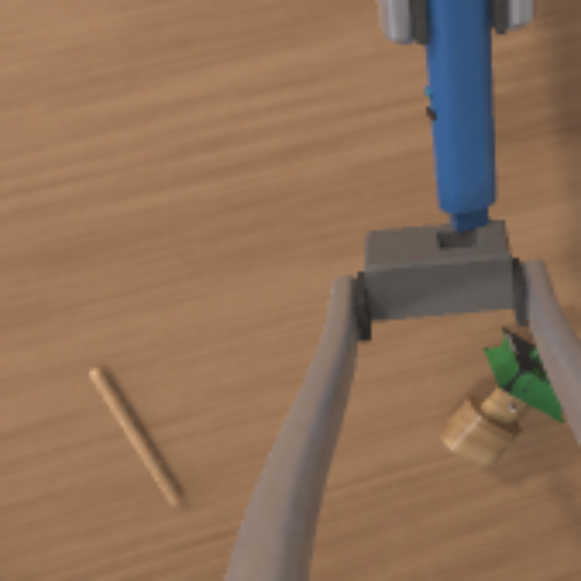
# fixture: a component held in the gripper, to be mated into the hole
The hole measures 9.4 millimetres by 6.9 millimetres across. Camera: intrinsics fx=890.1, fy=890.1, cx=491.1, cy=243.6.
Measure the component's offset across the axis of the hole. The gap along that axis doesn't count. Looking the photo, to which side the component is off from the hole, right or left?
Right

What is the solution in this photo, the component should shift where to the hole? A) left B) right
A

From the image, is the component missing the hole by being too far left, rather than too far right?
No

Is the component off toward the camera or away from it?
away

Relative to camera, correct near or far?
Near

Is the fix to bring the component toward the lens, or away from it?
Toward the lens, 5.8 mm.
